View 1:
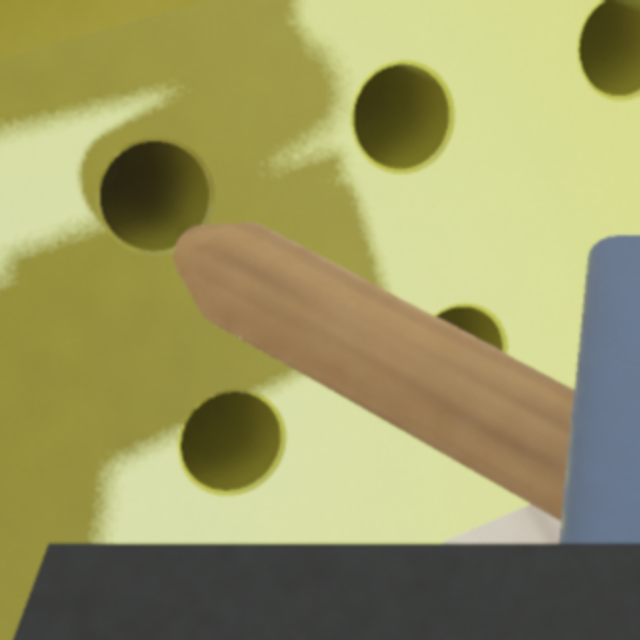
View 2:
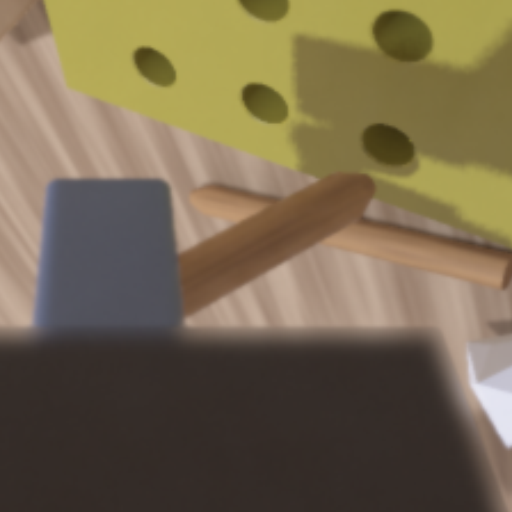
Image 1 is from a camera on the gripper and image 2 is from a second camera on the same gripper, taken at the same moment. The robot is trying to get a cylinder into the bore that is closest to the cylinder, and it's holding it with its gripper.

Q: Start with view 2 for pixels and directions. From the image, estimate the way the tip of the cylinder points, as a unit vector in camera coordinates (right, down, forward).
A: [0.78, -0.43, 0.46]
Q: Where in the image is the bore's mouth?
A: (387, 146)
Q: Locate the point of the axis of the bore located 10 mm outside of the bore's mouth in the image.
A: (345, 212)
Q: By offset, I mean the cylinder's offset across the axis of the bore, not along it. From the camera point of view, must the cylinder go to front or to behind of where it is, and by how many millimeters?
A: To behind, 1.4 mm
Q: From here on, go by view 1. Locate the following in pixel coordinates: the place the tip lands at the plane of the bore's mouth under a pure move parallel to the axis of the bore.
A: (152, 223)
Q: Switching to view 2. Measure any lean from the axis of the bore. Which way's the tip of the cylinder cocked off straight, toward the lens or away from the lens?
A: Away
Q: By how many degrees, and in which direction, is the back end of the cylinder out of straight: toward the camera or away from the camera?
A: 11.0°, toward the camera
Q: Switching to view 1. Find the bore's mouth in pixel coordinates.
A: (156, 197)
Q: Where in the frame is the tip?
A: (194, 250)
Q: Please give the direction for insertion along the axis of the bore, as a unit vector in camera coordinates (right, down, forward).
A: [-0.54, -0.33, 0.77]
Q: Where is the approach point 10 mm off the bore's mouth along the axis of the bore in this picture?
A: (220, 236)
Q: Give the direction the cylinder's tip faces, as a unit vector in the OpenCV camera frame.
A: [-0.78, -0.43, 0.46]
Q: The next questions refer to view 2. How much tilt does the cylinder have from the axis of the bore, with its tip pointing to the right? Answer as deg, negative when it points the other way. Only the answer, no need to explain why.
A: 21.0
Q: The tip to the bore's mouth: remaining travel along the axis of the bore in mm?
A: 6.9 mm
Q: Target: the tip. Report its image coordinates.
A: (365, 185)
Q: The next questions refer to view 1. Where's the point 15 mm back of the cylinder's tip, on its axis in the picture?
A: (403, 365)
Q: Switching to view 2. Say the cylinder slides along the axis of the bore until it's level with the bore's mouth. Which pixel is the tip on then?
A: (394, 140)
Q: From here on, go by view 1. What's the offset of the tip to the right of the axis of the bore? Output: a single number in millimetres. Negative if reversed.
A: -0.4
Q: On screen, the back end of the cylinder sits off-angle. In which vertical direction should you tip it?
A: Up
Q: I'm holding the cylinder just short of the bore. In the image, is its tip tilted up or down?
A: Up
